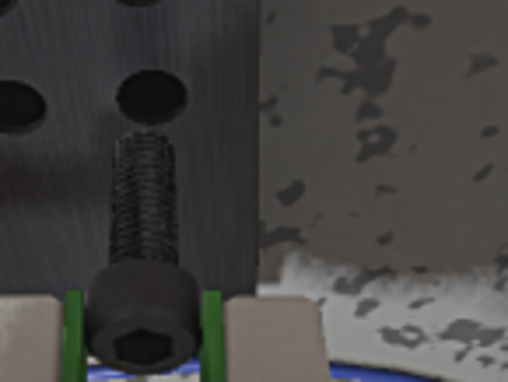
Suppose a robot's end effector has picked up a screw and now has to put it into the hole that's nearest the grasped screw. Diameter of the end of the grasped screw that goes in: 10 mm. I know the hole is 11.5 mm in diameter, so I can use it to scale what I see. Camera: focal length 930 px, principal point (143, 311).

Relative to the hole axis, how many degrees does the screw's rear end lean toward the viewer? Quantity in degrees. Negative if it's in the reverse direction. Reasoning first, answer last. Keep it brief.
If it were straight, the screw would be seen about 43° from end-on
It's seen about 43° from end-on
Its rear end leans 43 - 43 = 0°
Final answer: 0
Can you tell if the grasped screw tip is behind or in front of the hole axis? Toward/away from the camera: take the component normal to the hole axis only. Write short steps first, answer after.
Leading end at (143, 151), hole at (151, 98)
Gap along the axis ≈ 11.0 mm
Pushed straight in, it lands at (143, 104)
Its miss has a component of 6.0 px away from the viewer
Scale that way ≈ 4.88 px/mm
Offset = 6.0 / 4.88 = 1.2 mm
Final answer: behind
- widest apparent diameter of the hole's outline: 71 px
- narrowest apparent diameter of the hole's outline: 56 px
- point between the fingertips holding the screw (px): (143, 319)
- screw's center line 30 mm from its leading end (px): (143, 306)
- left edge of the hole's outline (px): (116, 98)
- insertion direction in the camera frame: [0.00, -0.80, 0.60]
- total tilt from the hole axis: 0°
